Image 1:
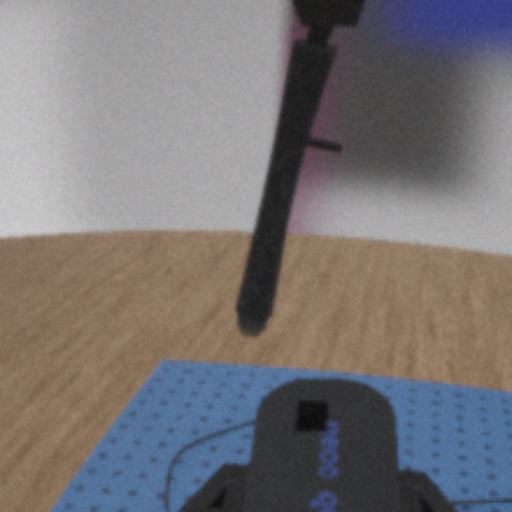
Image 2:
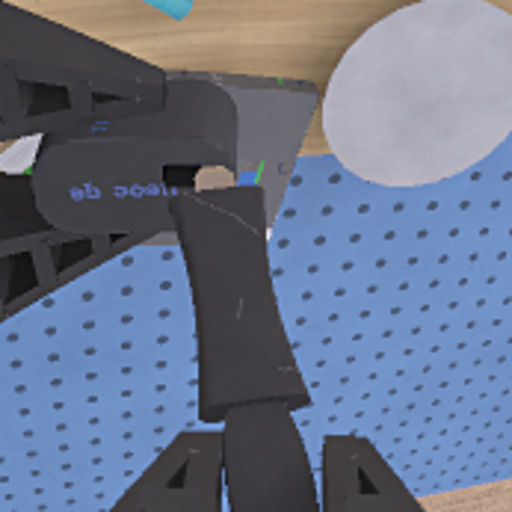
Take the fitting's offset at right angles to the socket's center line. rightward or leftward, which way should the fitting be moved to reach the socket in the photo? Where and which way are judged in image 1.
rightward
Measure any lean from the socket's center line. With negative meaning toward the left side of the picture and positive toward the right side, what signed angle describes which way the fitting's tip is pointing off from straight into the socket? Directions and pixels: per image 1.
-11°
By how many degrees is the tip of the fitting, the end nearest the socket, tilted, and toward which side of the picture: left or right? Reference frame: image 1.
11° to the left
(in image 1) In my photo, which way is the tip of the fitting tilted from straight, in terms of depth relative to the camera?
Toward the camera
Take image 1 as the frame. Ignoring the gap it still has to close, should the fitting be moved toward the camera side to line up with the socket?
Yes
